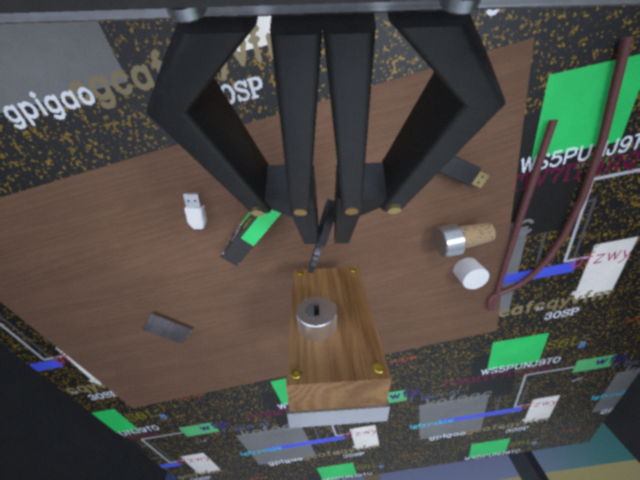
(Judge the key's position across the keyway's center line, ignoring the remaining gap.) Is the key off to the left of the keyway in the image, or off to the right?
It's off to the left.
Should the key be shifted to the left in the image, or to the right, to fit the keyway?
It should be shifted to the right.
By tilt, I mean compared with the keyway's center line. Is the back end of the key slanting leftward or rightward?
It slants rightward.
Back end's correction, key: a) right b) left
b
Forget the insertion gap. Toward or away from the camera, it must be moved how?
Away from the camera
